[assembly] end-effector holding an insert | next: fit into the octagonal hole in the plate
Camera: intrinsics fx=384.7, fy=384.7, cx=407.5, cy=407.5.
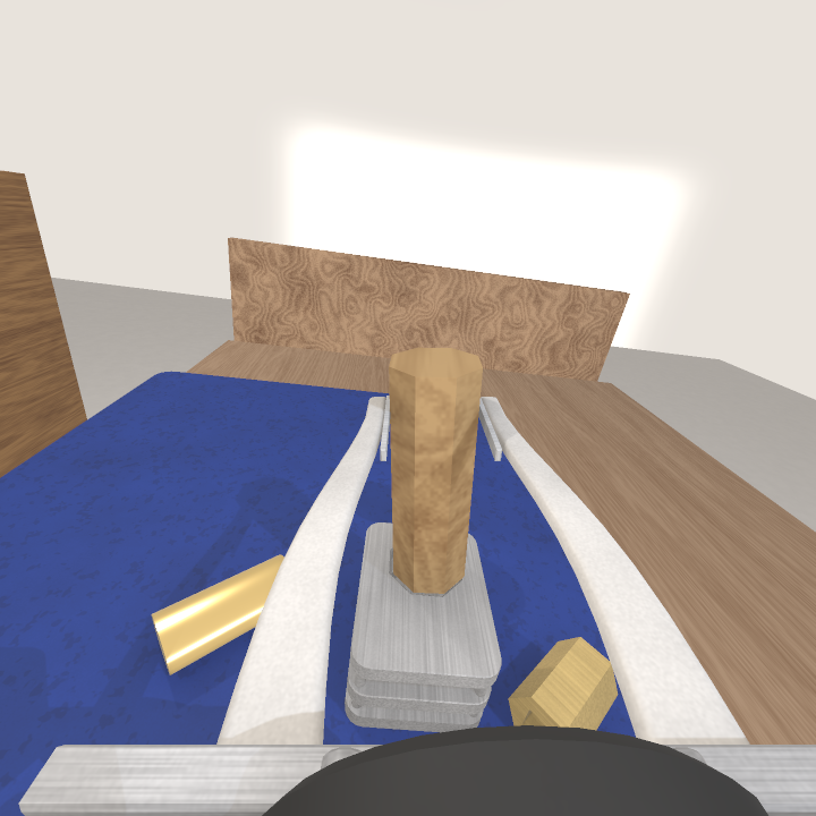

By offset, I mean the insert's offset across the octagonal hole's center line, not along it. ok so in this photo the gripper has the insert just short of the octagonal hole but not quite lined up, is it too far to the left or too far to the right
too far to the right

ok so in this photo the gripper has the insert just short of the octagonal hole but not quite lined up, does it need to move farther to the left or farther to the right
farther to the left

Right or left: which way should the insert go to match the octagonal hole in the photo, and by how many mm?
Left, 1.7 mm

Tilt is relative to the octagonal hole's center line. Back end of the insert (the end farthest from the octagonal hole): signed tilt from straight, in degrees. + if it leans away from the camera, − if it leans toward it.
-2°

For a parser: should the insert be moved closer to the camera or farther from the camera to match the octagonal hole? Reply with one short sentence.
It should be moved farther from the camera.

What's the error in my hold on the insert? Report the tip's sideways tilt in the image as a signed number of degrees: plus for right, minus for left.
7°
